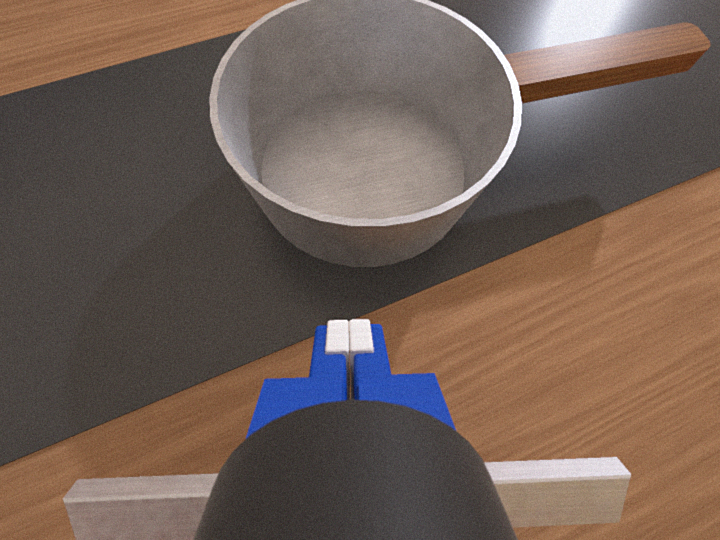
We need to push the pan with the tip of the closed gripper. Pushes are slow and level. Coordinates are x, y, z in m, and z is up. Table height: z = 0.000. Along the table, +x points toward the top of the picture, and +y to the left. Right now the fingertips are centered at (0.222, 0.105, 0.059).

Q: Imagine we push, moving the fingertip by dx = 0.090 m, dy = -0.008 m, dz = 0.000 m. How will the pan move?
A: It slides along with almost no turn.

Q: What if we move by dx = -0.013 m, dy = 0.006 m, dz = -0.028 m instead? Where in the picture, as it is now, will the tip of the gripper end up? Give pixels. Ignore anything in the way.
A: (335, 393)

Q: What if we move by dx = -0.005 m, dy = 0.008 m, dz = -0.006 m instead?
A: (327, 365)

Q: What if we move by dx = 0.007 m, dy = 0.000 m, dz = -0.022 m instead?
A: (349, 344)
